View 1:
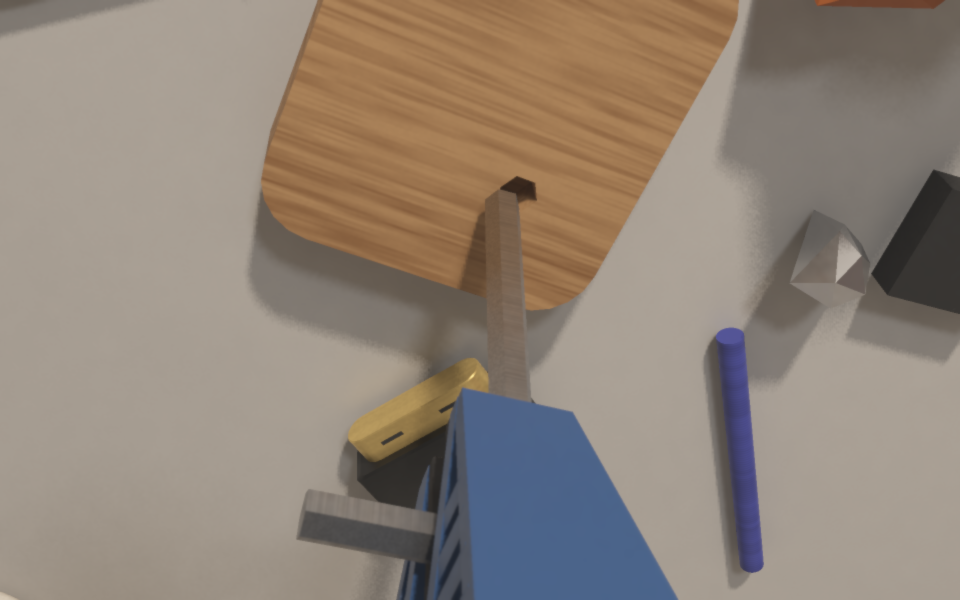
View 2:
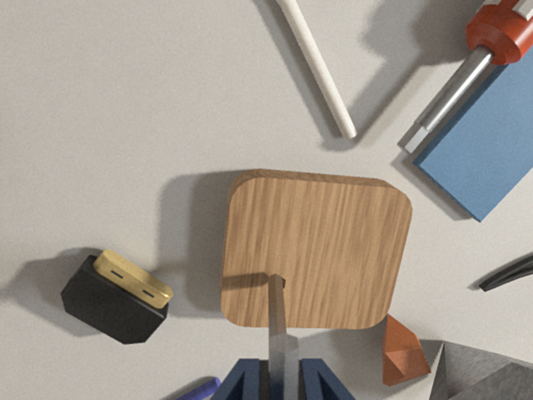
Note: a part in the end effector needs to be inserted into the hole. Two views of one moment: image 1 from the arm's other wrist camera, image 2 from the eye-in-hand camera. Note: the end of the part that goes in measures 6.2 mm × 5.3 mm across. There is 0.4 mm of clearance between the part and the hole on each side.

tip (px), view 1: (502, 202)
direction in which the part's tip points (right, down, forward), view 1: [-0.01, -0.64, 0.77]
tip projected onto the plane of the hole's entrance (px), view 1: (500, 197)
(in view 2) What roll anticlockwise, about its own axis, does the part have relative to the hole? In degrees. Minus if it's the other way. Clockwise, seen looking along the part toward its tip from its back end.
7
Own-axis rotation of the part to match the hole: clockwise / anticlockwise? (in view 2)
clockwise
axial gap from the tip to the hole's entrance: 2.0 mm
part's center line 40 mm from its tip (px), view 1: (508, 363)
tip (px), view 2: (275, 280)
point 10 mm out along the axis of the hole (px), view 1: (525, 222)
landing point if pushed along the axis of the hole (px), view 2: (274, 277)
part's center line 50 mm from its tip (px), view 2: (279, 371)
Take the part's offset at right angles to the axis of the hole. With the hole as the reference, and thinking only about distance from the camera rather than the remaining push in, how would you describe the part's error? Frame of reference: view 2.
Closer to the camera than the target
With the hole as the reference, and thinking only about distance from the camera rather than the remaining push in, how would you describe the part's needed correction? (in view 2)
Further from the camera
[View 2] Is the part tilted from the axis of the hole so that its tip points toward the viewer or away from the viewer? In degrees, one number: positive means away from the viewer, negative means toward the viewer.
4
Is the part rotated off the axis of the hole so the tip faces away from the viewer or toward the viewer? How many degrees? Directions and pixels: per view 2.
away, 4 degrees
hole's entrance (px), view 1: (518, 194)
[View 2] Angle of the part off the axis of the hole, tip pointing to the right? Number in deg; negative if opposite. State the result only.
7
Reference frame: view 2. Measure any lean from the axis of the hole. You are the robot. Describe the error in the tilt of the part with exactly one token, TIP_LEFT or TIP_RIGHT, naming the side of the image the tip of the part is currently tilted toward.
TIP_RIGHT
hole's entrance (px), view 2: (277, 283)
